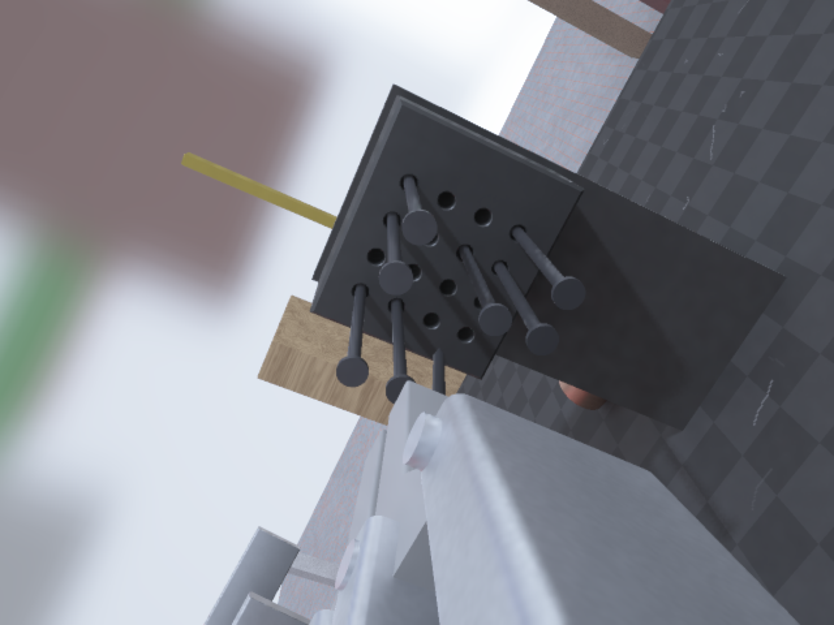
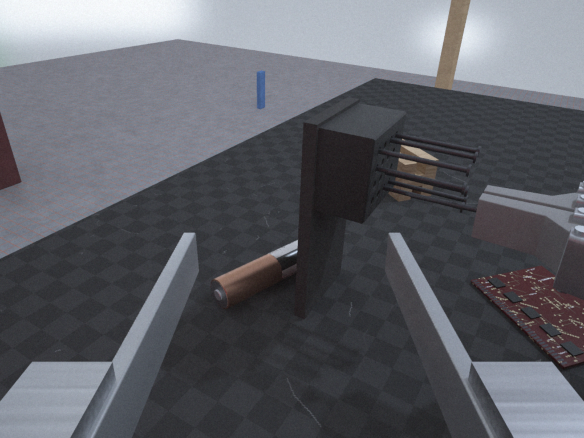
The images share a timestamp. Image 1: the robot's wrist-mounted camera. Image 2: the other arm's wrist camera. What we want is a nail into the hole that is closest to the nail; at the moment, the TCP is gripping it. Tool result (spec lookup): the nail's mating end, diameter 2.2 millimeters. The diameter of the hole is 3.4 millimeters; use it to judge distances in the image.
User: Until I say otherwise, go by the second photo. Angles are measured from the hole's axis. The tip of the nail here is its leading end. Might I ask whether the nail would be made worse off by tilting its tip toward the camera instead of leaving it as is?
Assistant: No
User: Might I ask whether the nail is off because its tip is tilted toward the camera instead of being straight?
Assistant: No
